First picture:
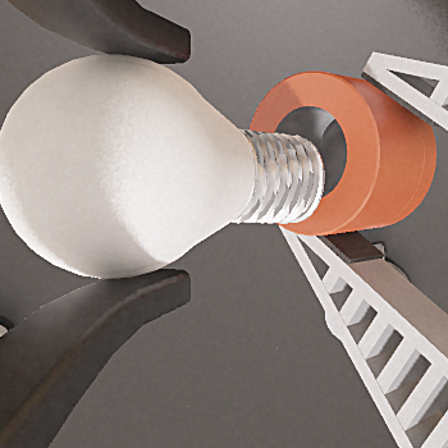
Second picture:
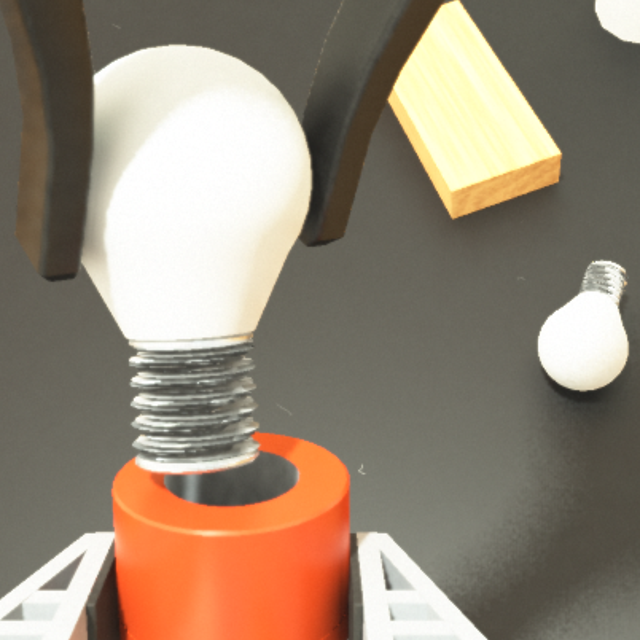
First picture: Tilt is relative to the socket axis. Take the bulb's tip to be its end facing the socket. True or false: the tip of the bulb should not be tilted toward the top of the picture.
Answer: False
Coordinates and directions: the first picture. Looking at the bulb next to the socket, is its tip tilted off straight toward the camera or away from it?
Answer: Its tip is tilted off toward the camera.
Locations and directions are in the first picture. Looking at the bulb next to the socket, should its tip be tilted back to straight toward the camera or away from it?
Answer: Its tip should be tilted back away from the camera.
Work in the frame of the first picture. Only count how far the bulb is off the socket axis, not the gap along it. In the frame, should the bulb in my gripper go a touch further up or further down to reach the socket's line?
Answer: up
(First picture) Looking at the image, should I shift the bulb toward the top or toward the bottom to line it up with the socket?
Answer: Shift it toward the top of the image.
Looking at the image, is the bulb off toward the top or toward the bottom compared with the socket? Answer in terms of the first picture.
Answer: It's off toward the bottom of the image.
